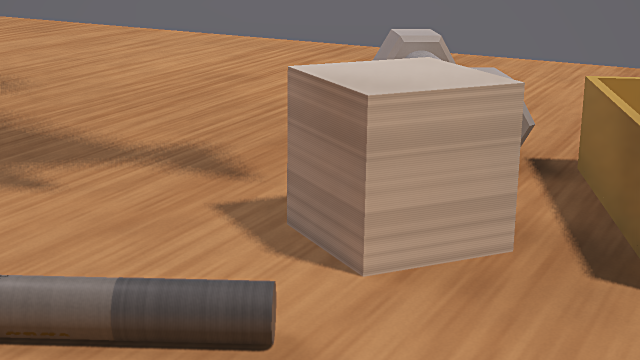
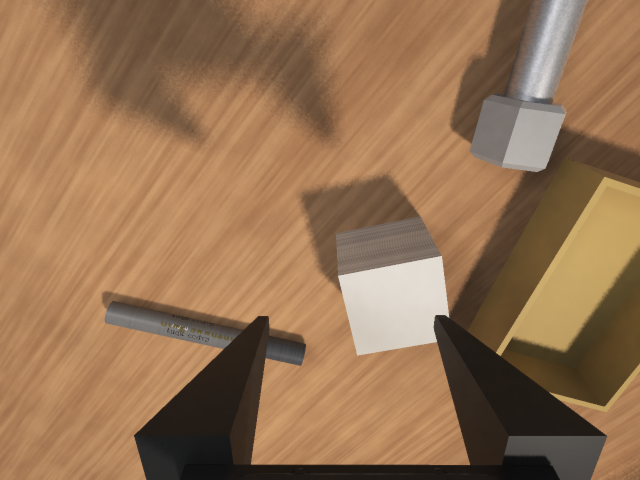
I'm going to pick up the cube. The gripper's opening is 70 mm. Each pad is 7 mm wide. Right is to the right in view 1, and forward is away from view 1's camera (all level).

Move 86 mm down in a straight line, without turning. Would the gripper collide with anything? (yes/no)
yes
